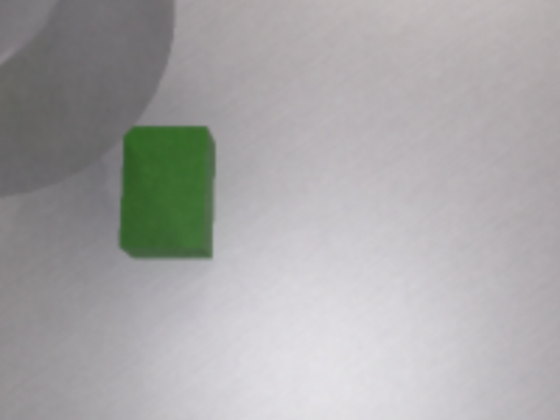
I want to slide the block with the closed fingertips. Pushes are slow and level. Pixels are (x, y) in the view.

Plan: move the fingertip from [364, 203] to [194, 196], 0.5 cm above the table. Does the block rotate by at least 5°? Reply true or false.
false
